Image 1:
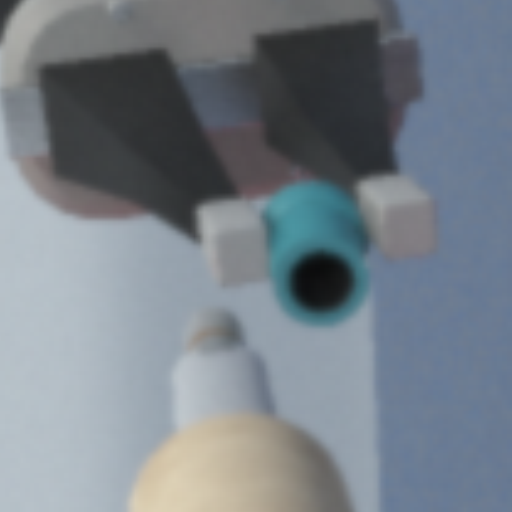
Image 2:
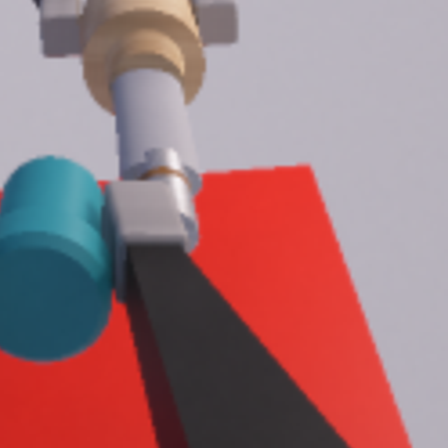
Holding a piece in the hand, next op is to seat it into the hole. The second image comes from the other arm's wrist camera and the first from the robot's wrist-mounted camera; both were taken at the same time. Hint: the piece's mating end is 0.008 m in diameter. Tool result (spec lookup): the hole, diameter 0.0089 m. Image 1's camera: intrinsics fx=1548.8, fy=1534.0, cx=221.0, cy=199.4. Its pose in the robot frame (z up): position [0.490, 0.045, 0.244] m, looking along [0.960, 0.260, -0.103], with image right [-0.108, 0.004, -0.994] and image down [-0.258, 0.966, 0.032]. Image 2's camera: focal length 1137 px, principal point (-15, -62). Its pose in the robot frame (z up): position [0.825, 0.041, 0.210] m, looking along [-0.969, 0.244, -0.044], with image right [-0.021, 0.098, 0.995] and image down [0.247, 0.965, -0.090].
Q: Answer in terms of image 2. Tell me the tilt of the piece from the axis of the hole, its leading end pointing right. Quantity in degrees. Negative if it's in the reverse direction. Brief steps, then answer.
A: Leading end at (169, 236)
50 mm back along its center line: (146, 84)
If it were straight, that would be at (160, 95)
The difference has a component of 14.5 px left
At about 5.79 px/mm, that's 14.5 / 5.79 = 2.5 mm
Its rear end leans asin(2.5 / 50) = 3° that way, so its leading end points right
Answer: 3
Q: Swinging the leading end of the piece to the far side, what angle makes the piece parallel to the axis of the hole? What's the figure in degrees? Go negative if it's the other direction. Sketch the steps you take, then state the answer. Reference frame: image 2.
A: Leading end at (169, 236)
50 mm back along its center line: (146, 84)
If it were straight, that would be at (160, 95)
The difference has a component of 10.7 px to the near side
At about 5.37 px/mm, that's 10.7 / 5.37 = 2.0 mm
Its rear end leans asin(2.0 / 50) = 2° that way, so its leading end points to the far side
Answer: -2
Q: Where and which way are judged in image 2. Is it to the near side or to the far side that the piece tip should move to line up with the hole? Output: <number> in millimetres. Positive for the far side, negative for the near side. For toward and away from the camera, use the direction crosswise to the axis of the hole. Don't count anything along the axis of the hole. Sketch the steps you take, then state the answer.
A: Image 2: leading end at (169, 236), hole at (52, 203)
Image 1: leading end at (213, 333), hole at (321, 282)
Let g be the gap along the axis, d the offset away from image 2's camera, and s the offset to the right in image 2
s ≈ 15.5 mm
In image 2 it looks -1.7 mm out along the axis: 0.46 g - 0.88 d + 0.1 s = -1.7
In image 1 it looks 4.0 mm out along the axis: 0.33 g + 0.94 d - 0.1 s = 4.0
Solving: g = 2.5 mm, d = 5.0 mm
Answer: -5.0
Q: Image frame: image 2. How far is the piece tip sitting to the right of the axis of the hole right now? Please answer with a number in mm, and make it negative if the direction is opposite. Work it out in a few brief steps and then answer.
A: Leading end at (169, 236), hole at (52, 203)
Gap along the axis ≈ 2.6 mm
Pushed straight in, it lands at (170, 245)
Its miss has a component of 119.3 px right
Scale that way ≈ 7.71 px/mm
Offset = 119.3 / 7.71 = 15.5 mm
Answer: 15.5
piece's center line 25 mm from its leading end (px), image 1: (223, 398)
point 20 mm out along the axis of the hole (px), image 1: (332, 334)
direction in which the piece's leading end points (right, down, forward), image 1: [-0.05, -0.23, 0.97]
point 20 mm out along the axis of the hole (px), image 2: (61, 140)
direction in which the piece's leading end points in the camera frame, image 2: [-0.07, 0.28, -0.96]
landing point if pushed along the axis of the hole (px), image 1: (213, 327)
